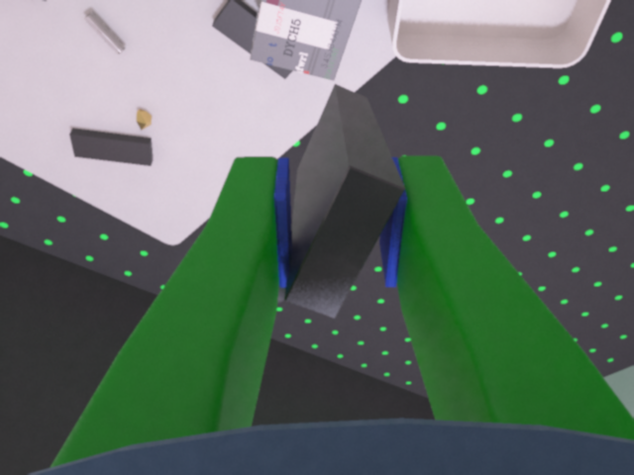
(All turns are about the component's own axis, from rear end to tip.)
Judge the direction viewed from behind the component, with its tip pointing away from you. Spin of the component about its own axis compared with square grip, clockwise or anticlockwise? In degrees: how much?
clockwise, 23°
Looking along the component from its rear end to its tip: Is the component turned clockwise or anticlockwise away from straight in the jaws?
clockwise
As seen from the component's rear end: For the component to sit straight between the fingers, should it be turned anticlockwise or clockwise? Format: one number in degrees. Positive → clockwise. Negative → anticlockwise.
-23
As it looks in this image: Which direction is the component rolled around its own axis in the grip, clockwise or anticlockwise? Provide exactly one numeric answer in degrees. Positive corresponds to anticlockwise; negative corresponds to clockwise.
-23
